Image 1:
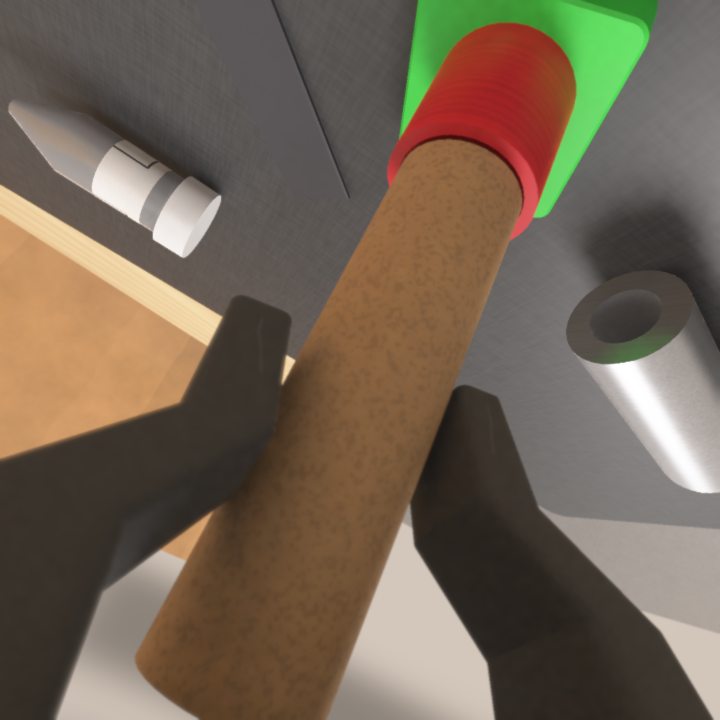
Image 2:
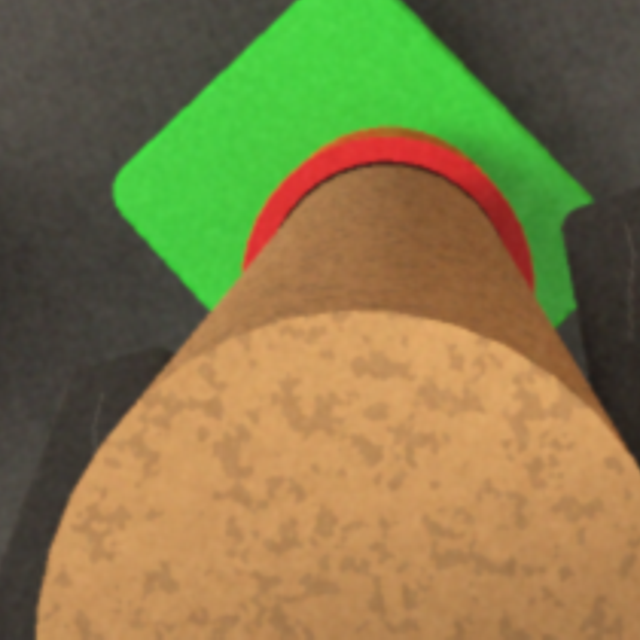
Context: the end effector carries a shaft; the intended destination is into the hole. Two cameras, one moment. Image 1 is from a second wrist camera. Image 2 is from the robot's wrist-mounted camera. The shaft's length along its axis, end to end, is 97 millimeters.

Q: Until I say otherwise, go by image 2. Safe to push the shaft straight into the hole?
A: Yes. It's lined up and straight, so guide it straight in.
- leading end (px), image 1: (457, 196)
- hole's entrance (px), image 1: (458, 192)
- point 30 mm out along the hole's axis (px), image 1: (407, 301)
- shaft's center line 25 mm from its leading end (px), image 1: (415, 286)
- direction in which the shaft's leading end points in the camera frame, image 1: [0.40, -0.83, 0.38]
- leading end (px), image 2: (388, 289)
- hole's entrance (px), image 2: (387, 285)
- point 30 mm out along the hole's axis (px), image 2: (384, 334)
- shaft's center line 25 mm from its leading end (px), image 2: (385, 330)
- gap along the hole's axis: 1.3 mm
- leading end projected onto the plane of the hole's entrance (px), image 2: (388, 287)
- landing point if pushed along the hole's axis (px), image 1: (459, 192)
